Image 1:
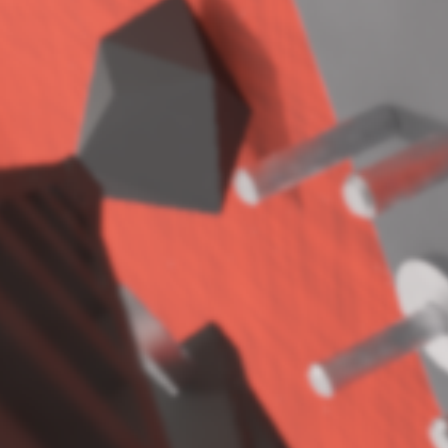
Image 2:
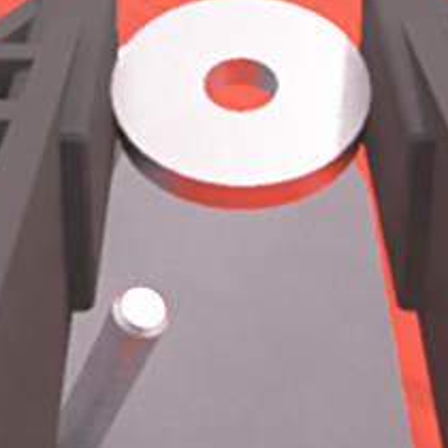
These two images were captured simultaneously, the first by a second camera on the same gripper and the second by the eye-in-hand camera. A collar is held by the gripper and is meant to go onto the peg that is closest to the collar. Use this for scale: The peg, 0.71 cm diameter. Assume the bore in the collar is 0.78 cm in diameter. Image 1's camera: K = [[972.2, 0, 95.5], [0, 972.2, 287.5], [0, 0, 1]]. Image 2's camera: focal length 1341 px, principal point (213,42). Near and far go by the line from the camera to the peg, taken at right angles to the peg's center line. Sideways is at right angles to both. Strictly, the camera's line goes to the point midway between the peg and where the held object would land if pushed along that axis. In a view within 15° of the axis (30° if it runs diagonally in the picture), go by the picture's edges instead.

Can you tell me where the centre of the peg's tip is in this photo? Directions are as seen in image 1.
(354,199)
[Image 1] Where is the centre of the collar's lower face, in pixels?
(133,305)
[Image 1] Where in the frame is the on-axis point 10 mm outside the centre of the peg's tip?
(295,227)
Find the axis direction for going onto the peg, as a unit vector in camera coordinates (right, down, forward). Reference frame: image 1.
[0.89, -0.43, 0.17]
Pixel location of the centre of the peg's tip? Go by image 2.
(143,307)
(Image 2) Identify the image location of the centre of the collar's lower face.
(240,112)
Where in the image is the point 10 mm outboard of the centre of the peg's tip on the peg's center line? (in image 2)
(167,261)
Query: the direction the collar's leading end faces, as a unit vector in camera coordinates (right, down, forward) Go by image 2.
[0.00, 0.71, 0.70]
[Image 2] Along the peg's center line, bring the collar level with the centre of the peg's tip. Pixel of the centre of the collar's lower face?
(143,301)
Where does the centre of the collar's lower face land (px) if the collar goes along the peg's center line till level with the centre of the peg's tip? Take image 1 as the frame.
(351,198)
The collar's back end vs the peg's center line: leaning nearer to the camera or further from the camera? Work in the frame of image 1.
further
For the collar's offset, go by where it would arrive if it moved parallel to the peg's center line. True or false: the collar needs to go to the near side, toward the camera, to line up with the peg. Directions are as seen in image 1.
True
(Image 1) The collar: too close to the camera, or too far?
Too far
